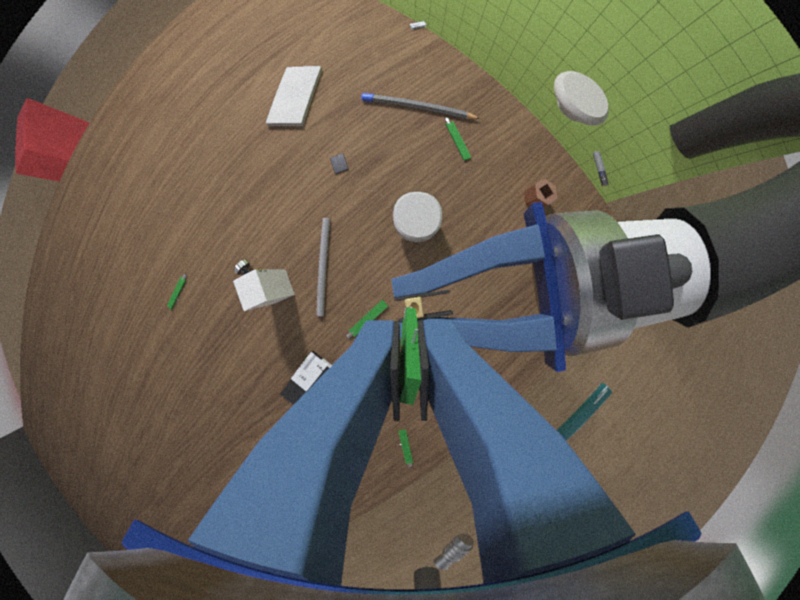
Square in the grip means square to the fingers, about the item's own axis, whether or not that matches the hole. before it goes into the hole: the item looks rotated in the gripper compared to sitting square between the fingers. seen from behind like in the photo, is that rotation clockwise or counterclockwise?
clockwise
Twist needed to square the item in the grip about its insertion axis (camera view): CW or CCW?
CCW
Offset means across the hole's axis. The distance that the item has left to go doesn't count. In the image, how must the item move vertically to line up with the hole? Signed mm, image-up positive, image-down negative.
+1.5 mm
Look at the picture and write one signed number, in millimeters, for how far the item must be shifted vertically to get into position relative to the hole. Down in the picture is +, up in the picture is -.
-1.5 mm
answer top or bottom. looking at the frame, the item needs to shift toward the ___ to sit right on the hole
top
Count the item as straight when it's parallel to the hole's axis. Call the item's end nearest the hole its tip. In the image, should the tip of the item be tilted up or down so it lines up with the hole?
down
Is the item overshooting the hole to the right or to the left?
left
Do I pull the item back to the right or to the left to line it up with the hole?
right
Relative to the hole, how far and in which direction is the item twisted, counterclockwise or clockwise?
It's twisted 22° clockwise.
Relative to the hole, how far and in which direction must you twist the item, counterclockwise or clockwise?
Twist it 22° counterclockwise.
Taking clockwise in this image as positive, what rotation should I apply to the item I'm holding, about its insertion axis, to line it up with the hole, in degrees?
-22°
